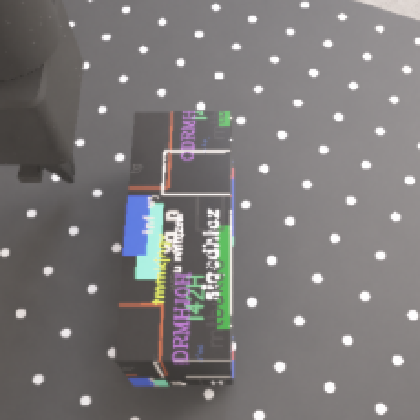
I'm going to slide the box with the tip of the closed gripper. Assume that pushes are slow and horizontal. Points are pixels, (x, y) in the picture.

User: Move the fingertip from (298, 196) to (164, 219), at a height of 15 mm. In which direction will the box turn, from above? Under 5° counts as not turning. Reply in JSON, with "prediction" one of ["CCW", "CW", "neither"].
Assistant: {"prediction": "CCW"}
